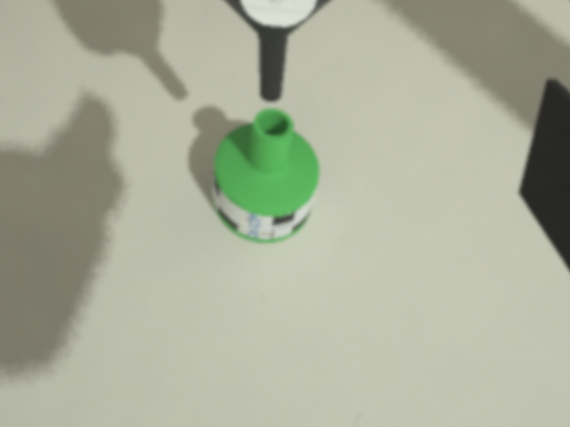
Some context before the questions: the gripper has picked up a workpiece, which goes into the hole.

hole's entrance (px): [273, 123]
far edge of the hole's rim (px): [275, 112]
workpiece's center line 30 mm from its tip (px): [272, 37]
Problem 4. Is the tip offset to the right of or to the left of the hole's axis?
left
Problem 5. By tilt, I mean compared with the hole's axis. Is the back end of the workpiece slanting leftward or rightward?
It slants leftward.
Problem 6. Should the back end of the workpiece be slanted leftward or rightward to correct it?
It should be slanted rightward.
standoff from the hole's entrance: 23 mm
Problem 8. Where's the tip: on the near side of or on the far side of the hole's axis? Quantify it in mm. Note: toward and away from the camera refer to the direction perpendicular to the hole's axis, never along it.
near side, 5 mm
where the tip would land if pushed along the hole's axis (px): [265, 130]
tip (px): [270, 93]
